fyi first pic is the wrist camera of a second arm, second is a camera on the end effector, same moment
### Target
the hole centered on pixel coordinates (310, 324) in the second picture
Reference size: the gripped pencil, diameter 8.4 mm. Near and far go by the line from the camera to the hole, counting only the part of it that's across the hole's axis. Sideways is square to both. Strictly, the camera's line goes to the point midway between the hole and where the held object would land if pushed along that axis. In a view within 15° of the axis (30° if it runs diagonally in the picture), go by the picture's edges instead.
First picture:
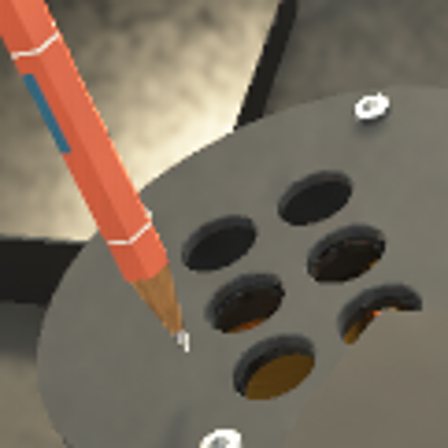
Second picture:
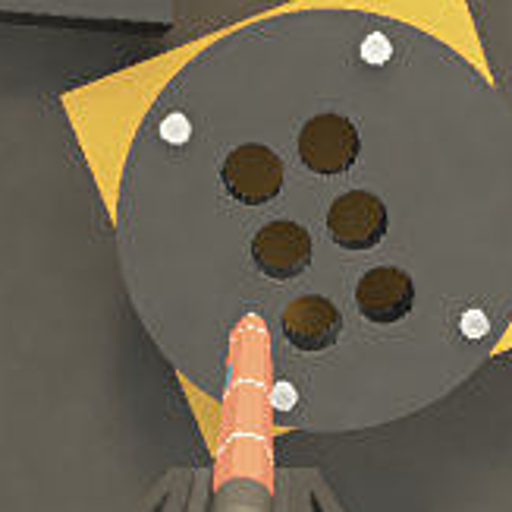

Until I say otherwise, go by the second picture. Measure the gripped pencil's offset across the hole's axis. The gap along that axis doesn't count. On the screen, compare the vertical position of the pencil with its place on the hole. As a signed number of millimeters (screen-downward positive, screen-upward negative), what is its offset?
-3 mm
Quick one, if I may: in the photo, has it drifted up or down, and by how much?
Up, 3 mm
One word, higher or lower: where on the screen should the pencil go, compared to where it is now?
lower
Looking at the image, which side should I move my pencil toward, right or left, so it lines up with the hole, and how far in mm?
Right, 14 mm
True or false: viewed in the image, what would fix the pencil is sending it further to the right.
True
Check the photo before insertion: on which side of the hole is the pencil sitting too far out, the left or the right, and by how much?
The left, 14 mm
